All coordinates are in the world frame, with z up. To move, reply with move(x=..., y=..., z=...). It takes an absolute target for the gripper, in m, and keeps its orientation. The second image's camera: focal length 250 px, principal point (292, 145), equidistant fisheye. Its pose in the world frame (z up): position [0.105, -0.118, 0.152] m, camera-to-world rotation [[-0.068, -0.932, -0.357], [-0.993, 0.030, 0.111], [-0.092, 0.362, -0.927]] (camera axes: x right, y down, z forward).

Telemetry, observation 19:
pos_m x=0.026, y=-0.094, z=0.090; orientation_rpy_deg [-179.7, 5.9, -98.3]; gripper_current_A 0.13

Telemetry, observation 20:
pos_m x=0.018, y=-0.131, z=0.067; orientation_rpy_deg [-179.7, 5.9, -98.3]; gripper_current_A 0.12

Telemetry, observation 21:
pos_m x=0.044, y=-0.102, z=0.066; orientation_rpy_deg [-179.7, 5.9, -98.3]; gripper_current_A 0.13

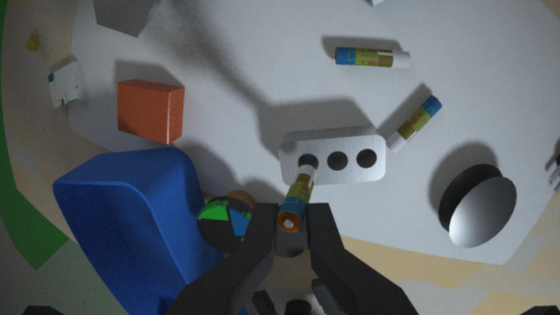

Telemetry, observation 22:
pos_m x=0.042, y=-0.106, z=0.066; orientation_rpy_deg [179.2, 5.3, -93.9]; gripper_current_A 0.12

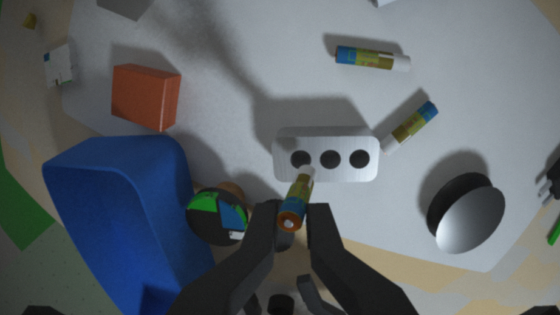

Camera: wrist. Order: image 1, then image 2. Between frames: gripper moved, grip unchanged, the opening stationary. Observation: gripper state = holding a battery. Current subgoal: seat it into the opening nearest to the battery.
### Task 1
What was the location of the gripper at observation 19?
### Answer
x=0.026, y=-0.094, z=0.090
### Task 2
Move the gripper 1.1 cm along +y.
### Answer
move(x=0.042, y=-0.095, z=0.066)
